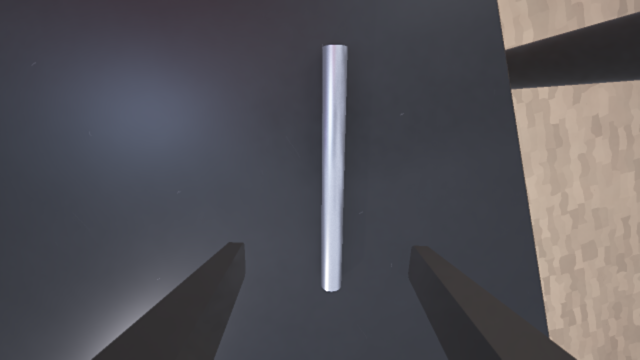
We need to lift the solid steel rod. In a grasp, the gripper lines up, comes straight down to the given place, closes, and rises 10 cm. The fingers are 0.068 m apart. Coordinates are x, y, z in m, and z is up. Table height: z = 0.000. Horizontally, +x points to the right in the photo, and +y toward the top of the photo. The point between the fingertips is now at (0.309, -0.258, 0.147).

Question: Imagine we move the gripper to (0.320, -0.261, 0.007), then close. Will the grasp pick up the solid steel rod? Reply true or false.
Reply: true
